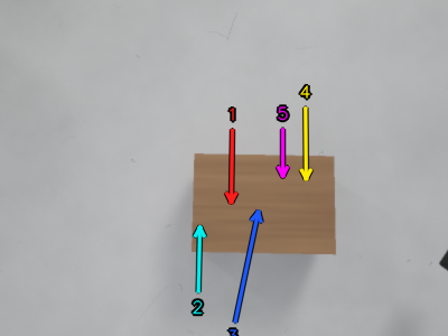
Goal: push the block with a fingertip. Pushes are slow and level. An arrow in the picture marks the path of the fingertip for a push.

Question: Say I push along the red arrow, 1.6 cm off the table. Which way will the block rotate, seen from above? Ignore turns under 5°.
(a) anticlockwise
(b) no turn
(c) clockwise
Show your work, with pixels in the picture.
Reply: The push goes from (232, 130) to (231, 202).
In the picture, it goes mostly down.
The center of mass is at (260, 206).
The push's line passes left of the center of mass.
Pushing down, left of the center of mass, turns it counterclockwise.
Answer: a
